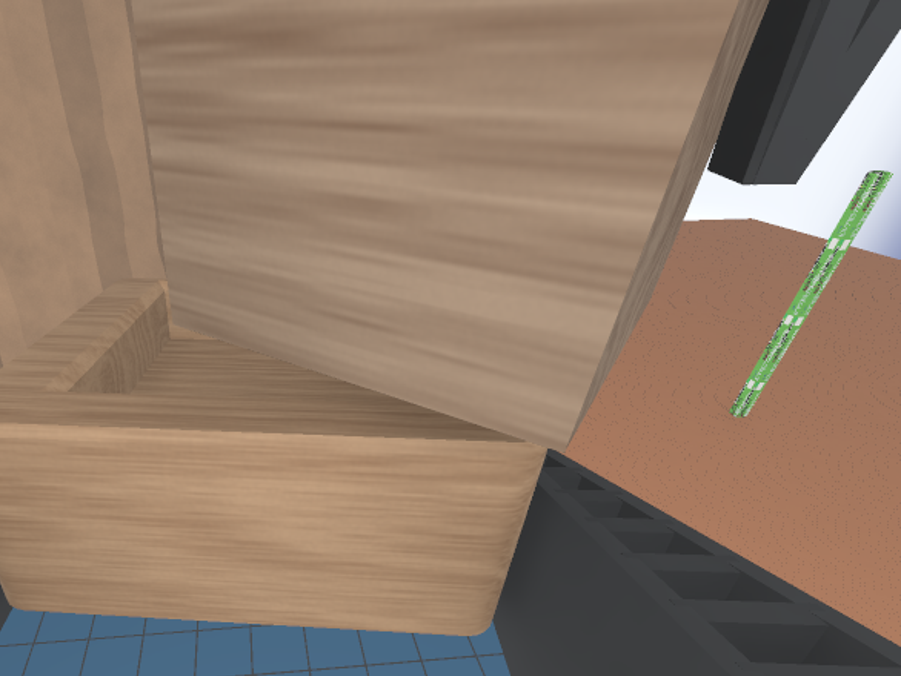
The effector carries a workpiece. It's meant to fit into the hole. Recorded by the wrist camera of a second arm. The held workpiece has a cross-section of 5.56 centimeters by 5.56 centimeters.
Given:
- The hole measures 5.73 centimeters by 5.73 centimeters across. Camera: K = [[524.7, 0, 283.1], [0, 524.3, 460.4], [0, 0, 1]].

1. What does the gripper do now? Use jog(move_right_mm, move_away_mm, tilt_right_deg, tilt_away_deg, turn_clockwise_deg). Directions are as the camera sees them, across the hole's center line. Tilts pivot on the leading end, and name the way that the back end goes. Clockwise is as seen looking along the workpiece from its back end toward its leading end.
jog(-24.9, 9.3, 0, 3, -33)
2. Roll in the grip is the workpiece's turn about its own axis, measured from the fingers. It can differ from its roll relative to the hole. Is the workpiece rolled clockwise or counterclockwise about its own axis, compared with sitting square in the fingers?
clockwise
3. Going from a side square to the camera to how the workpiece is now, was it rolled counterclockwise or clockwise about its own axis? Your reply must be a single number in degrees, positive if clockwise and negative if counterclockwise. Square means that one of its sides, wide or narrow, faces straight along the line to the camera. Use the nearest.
22
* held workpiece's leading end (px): x=423, y=312
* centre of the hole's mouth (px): x=276, y=325
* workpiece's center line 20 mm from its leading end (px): x=447, y=169
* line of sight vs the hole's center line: 72°
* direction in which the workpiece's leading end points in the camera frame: [0.00, 0.81, 0.59]
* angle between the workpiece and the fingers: 5°
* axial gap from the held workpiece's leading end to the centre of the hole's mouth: 6 mm
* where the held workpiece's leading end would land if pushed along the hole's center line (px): x=418, y=350
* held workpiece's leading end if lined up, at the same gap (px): x=275, y=290
